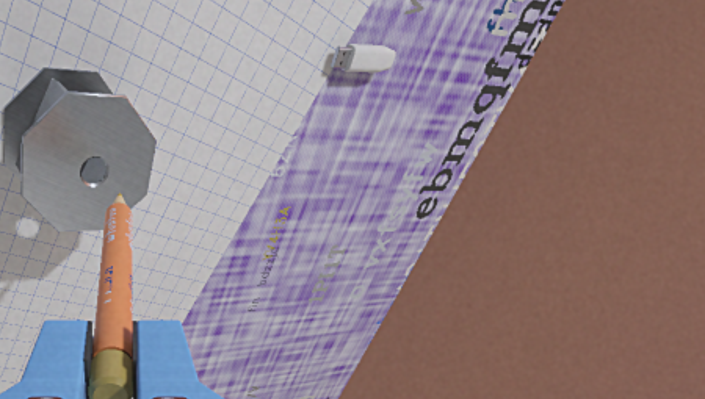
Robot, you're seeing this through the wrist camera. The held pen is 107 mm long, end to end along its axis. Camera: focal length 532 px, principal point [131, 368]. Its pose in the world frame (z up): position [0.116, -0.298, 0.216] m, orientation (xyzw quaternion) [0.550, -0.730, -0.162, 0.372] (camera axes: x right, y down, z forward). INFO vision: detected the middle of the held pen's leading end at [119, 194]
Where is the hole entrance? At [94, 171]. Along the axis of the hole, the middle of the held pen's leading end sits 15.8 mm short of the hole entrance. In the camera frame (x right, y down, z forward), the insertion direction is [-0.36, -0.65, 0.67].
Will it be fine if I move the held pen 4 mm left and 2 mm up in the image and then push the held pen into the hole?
Not yet. Tilt the held pen's tail end 21° right and 5° down in the image, pivoting on its leading end. Then make that move, and push it straight in.
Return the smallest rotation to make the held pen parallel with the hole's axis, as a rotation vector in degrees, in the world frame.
[21, -8, 0]
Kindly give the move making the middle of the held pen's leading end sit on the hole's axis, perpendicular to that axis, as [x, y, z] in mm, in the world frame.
[2.9, 3.6, 0.0]
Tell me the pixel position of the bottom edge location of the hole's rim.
[95, 184]
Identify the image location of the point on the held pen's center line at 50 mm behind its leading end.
[116, 261]
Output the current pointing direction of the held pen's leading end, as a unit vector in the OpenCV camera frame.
[0.00, -0.63, 0.78]
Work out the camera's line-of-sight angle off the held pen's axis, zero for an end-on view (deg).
21°
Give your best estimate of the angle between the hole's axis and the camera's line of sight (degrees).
29°
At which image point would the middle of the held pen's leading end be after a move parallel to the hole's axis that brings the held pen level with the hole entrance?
[105, 176]
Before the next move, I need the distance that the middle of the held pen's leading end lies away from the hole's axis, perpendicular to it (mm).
5 mm
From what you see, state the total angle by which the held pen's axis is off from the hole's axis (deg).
22°
